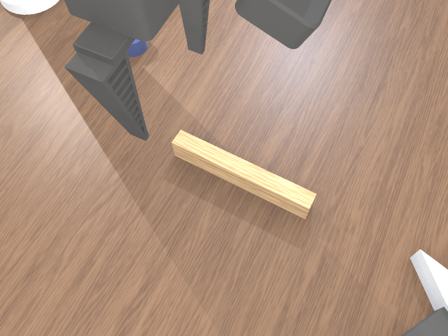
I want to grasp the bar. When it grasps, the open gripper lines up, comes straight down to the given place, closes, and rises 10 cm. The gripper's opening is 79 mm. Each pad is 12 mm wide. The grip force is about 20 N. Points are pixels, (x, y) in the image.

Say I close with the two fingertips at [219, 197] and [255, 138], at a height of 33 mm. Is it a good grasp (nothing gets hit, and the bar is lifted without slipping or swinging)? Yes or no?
No
